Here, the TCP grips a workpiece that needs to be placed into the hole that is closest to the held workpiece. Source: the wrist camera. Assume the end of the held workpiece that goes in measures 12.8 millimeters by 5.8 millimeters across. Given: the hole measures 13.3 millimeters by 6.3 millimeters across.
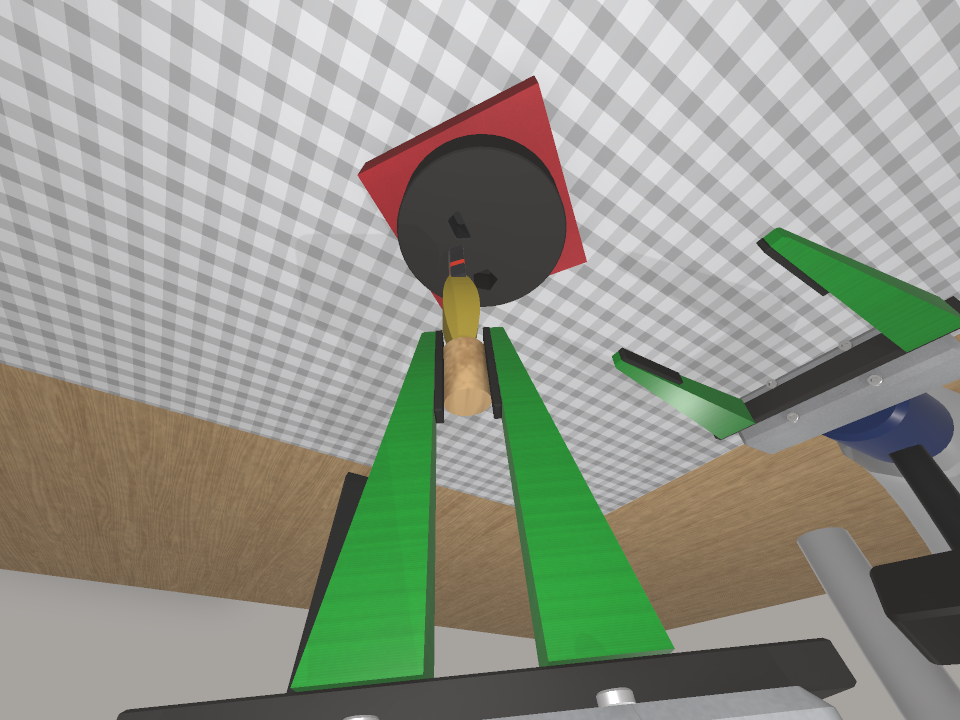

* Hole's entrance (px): (458, 227)
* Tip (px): (455, 256)
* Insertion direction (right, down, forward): [0.00, -0.70, 0.71]
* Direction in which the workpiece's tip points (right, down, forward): [-0.09, -0.81, 0.58]
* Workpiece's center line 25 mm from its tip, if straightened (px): (452, 289)
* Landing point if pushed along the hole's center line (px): (457, 236)
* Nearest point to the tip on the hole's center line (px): (456, 246)

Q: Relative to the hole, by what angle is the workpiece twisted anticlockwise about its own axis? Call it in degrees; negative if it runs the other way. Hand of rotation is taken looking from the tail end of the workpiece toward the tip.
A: -28

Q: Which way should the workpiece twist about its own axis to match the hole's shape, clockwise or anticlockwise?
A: Anticlockwise

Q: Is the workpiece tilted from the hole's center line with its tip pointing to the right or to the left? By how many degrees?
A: 7° left

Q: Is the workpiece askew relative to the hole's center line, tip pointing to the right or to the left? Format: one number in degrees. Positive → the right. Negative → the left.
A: -7

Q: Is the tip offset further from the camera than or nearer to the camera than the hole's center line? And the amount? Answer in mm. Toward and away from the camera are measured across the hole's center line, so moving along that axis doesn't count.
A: 4.3 mm further

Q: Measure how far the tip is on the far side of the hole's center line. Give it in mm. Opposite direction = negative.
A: 4.3

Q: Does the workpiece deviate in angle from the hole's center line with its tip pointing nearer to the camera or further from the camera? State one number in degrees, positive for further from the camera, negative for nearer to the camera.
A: -9

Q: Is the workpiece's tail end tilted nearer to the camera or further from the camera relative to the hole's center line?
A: Further
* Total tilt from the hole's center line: 11°
